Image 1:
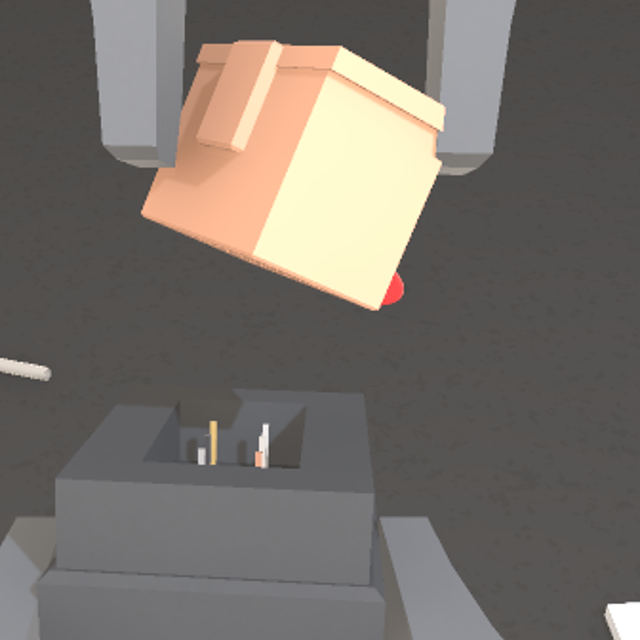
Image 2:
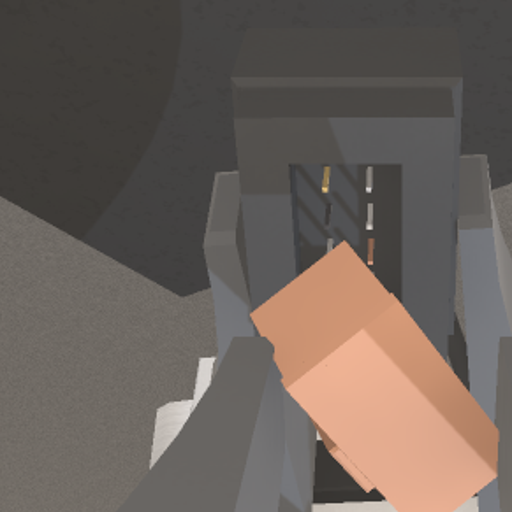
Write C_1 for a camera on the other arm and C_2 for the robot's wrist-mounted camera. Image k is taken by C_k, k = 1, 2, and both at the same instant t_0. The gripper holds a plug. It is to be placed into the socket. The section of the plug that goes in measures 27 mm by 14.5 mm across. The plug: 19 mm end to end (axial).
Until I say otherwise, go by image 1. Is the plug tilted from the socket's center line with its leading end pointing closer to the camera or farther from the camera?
closer

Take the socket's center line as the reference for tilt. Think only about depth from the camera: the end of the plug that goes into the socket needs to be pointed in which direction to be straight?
Away from the camera

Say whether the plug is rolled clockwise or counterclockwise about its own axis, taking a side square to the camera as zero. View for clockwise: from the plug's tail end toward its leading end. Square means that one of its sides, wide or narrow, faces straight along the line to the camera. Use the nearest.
counterclockwise

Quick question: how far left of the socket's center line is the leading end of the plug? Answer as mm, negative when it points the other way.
-1

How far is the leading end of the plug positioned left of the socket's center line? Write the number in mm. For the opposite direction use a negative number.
-1

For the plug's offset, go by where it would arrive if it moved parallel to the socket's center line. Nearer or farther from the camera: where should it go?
farther

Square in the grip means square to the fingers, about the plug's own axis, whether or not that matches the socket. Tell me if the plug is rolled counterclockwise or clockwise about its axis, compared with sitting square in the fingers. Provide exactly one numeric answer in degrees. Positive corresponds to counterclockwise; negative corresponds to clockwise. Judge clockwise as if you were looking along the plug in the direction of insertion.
+33

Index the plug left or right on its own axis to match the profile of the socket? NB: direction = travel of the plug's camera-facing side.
left

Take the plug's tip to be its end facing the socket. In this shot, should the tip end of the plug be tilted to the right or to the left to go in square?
It should be tilted to the right.

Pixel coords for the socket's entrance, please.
(233,429)

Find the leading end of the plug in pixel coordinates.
(250,260)

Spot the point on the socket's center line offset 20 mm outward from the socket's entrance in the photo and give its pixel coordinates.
(237,240)

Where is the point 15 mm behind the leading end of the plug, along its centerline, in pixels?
(309,118)

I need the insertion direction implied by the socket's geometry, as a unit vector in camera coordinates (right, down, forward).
[-0.02, 0.97, 0.25]

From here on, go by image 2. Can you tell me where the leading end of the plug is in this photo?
(355,347)

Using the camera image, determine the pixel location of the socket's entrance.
(348,250)

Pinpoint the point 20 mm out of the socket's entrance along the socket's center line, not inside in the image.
(342,337)

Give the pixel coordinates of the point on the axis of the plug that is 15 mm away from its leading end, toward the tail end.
(397,407)

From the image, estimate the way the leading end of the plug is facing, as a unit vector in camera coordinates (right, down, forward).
[-0.35, -0.39, 0.85]

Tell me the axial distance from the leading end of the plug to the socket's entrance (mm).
18 mm

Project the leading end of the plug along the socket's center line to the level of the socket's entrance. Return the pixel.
(360,268)

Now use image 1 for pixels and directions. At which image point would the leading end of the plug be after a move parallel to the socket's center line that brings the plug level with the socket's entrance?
(245,437)

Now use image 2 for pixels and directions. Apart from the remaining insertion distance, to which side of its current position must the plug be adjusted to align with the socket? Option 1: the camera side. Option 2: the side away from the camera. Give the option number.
1

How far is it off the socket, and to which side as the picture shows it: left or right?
2 mm to the right

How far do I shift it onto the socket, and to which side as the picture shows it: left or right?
2 mm to the left
